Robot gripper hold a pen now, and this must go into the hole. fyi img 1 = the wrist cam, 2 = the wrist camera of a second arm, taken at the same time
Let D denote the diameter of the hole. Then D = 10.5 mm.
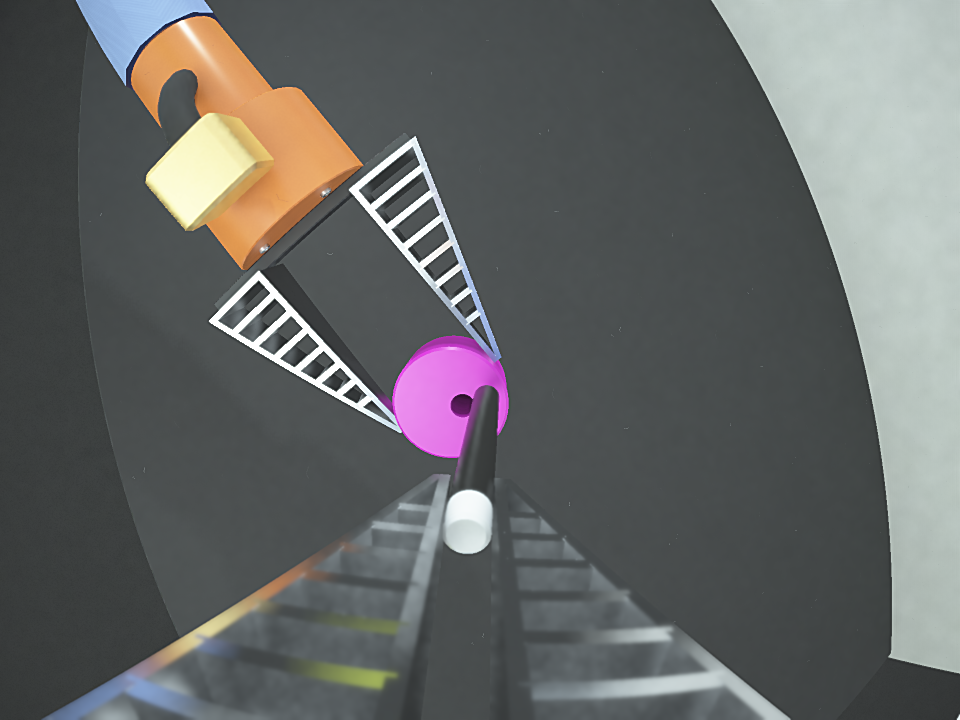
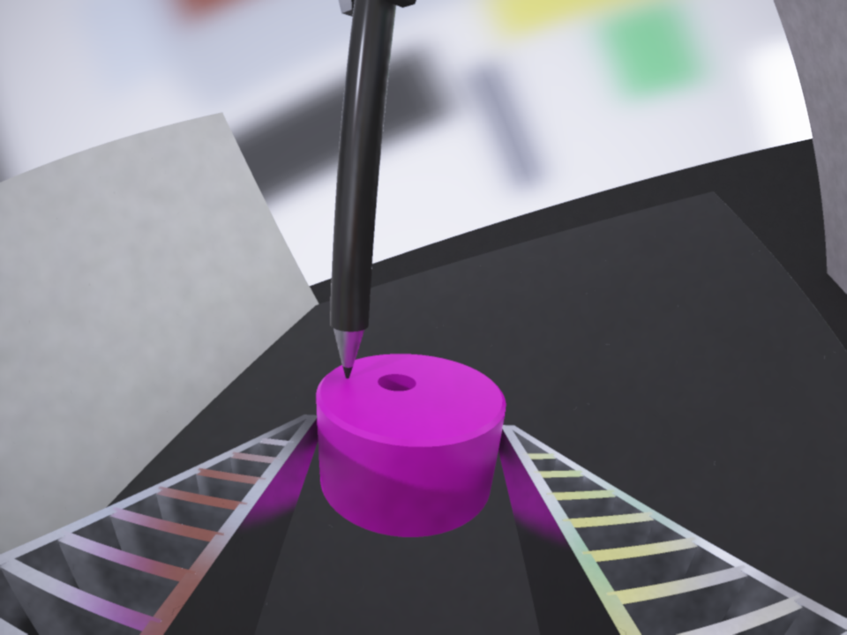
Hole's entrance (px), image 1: (462, 405)
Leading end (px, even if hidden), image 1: (488, 387)
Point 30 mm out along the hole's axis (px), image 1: (458, 429)
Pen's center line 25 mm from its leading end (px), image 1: (485, 404)
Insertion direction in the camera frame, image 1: [0.02, -0.21, 0.98]
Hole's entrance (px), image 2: (396, 382)
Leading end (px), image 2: (347, 377)
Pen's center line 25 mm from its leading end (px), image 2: (350, 289)
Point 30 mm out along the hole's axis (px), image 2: (403, 273)
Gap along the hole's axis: 0.2 mm
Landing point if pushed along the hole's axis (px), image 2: (347, 378)
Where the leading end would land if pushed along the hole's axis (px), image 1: (488, 387)

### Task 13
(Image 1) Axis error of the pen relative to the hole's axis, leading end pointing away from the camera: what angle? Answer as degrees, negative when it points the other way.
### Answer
0

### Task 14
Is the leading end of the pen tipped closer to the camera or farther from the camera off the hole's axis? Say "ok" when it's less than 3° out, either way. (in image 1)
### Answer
ok

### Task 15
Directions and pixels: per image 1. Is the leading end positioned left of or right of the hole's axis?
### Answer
Right

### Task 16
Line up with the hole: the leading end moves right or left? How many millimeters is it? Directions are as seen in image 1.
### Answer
10.1 mm left

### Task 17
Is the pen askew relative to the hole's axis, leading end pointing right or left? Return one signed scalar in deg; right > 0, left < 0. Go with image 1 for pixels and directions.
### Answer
2

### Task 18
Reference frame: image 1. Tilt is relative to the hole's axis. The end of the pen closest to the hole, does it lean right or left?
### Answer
It leans right.

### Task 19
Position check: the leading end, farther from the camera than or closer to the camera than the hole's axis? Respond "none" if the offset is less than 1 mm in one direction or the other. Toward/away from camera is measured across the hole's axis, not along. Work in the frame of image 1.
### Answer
Closer

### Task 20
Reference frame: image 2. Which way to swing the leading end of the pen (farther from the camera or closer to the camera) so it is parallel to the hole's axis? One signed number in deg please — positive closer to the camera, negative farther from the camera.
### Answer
2
